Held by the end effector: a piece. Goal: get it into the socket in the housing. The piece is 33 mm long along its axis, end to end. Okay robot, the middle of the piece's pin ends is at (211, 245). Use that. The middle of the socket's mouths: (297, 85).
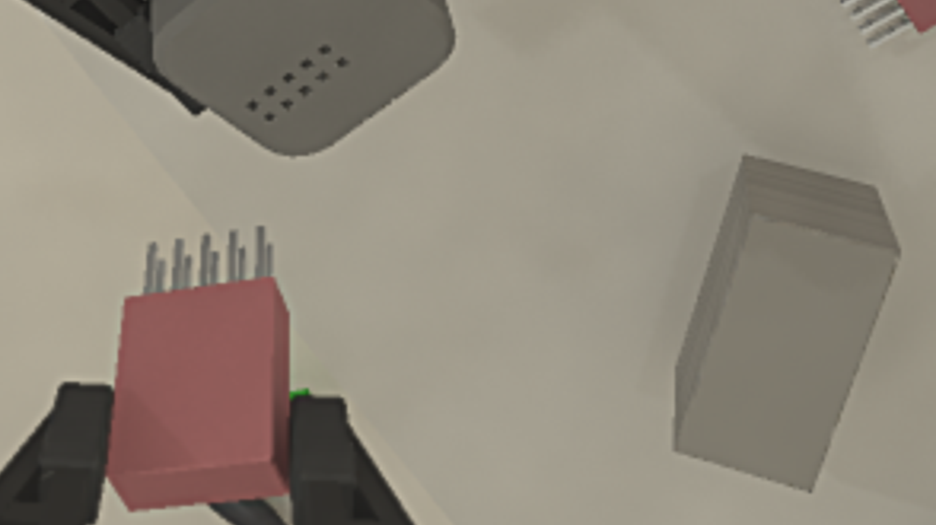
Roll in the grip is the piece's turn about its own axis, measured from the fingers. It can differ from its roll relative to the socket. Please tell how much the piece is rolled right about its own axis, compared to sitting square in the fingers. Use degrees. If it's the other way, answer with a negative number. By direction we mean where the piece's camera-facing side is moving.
-18
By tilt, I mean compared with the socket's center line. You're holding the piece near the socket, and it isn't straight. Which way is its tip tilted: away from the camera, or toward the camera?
toward
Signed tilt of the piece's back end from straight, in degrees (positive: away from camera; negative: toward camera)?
+3°
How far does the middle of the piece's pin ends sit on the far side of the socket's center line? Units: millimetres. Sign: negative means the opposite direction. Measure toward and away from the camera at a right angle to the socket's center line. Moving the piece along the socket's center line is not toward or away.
-1.9
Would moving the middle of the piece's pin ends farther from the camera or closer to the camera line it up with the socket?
farther
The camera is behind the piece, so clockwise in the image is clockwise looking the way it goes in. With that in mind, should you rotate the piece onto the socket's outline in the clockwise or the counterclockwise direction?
Rotate it in the counterclockwise direction.
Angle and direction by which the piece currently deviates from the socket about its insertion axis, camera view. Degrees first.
29° clockwise
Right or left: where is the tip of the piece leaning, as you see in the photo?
right
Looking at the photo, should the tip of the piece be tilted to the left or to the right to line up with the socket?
To the left.
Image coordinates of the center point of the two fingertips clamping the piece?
(201, 417)
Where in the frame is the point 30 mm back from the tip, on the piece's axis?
(199, 458)
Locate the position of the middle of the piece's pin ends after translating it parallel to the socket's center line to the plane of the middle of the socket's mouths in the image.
(200, 85)
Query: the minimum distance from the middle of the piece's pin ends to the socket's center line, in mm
13.8 mm
